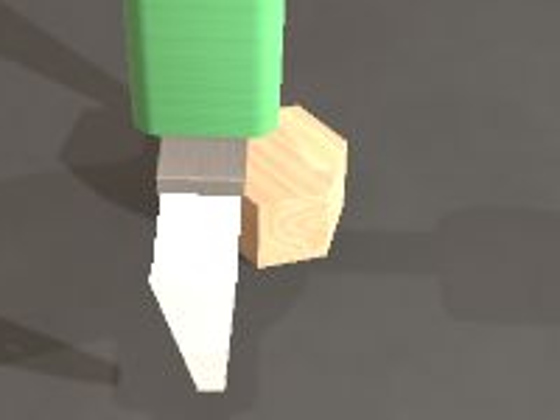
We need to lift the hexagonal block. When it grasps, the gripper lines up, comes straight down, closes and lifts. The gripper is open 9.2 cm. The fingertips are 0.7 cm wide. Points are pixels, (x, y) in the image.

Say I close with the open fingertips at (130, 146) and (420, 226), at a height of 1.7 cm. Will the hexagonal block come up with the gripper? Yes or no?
Yes
